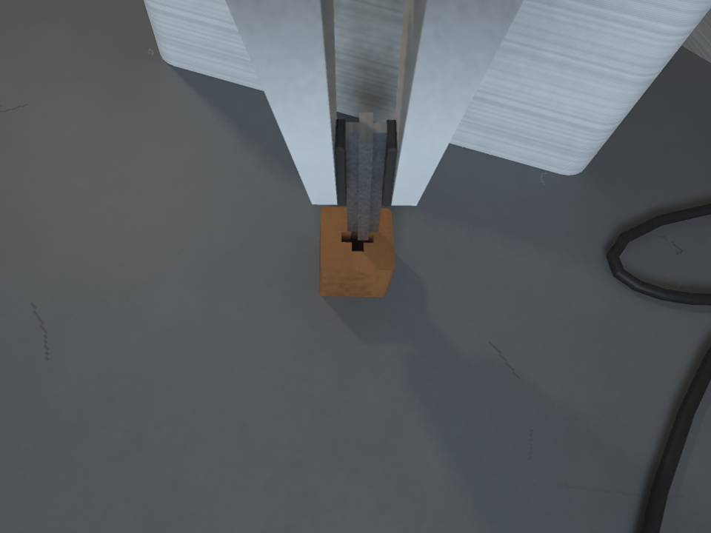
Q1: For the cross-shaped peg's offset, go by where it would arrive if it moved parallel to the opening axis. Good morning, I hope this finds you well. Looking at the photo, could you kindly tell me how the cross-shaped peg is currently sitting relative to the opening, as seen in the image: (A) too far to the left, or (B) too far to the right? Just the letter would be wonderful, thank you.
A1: B
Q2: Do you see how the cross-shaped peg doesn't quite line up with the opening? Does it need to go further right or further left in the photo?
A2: It needs to go further left.
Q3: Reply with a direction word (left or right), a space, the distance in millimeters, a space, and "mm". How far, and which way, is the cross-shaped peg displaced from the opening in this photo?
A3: right 0.9 mm
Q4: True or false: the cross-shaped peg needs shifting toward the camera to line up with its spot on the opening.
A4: True
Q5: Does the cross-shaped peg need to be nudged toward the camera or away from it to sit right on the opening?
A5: Toward it
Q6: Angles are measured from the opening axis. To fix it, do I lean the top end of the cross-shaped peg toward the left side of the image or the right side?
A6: Right side
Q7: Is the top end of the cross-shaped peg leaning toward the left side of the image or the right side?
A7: Left side
